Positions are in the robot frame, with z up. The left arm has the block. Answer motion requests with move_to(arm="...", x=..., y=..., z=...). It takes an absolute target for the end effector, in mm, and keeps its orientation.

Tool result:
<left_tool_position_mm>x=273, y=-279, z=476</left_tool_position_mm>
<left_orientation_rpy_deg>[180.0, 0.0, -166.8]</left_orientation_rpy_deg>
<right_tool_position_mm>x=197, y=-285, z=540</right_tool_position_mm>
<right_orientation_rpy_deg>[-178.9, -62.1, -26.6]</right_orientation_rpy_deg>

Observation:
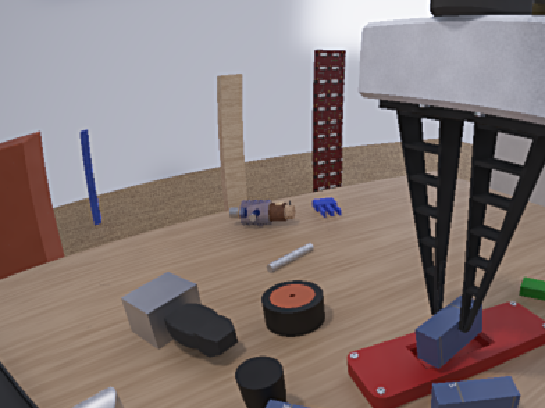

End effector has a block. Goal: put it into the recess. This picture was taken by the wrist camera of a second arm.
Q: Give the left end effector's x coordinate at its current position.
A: 273
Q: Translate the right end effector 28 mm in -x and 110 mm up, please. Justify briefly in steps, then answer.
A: Now at x=197, y=-285, z=540
Move by x=-28, y=0, z=110
x: 197 - 28 = 169
y: -285 + 0 = -285
z: 540 + 110 = 650
=> move_to(arm="right", x=169, y=-285, z=650)
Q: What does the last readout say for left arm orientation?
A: [180.0, 0.0, -166.8]
